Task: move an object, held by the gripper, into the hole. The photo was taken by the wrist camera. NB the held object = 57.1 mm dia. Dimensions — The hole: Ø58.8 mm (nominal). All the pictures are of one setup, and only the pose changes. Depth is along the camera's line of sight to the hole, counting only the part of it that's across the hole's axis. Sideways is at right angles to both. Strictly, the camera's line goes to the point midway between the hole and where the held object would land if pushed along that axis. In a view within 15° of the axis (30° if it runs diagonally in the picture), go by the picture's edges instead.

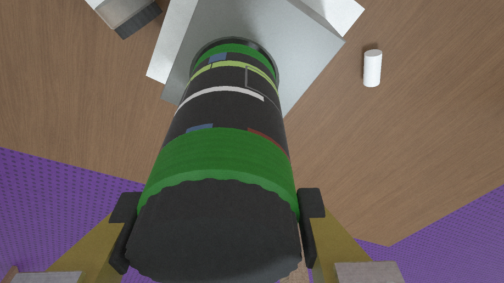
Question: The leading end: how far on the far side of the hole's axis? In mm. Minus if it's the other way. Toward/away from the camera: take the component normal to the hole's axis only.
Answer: 0.0

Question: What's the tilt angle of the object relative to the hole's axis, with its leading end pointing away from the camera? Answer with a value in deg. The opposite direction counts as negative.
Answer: 0

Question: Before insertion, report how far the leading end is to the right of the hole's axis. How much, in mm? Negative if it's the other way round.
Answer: 0.0

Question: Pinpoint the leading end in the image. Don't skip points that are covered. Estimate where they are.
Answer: (234, 83)

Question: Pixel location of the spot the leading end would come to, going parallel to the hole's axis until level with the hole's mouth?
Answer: (234, 82)

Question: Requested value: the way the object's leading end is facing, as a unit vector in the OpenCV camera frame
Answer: [-0.03, -0.64, 0.77]

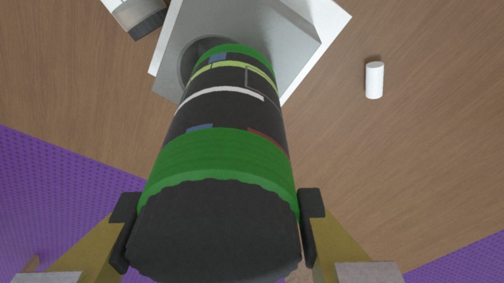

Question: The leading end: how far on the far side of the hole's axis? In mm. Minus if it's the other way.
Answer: -9.0

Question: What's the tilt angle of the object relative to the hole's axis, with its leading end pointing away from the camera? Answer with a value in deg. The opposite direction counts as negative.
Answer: 0

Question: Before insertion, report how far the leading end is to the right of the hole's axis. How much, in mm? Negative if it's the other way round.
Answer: 12.3

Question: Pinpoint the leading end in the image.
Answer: (234, 83)

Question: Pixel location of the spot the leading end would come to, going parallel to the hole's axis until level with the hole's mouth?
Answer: (237, 76)

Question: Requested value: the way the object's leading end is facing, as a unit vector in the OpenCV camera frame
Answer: [-0.03, -0.64, 0.77]

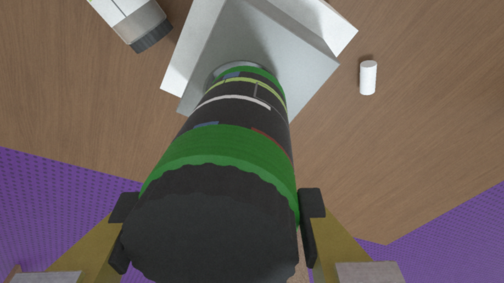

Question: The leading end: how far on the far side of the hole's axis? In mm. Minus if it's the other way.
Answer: -4.7

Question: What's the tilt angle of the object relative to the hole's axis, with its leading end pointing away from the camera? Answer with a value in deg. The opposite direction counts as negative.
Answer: 9

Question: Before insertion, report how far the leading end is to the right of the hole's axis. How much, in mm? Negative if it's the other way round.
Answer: 3.4

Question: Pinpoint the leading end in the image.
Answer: (246, 103)

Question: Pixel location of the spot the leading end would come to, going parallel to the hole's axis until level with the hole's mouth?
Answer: (247, 92)

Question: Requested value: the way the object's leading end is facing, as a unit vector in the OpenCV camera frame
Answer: [0.05, -0.51, 0.86]

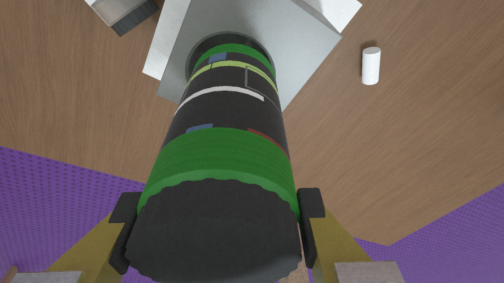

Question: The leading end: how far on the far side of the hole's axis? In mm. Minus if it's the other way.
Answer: 2.4

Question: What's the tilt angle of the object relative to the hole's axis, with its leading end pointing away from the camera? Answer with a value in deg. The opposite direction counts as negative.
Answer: 0

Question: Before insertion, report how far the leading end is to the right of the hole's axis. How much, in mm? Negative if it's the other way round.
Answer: 3.0

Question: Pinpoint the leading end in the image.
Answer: (234, 83)

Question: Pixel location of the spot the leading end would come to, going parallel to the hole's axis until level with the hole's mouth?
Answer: (234, 81)

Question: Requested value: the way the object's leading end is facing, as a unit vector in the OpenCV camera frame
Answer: [-0.03, -0.64, 0.77]
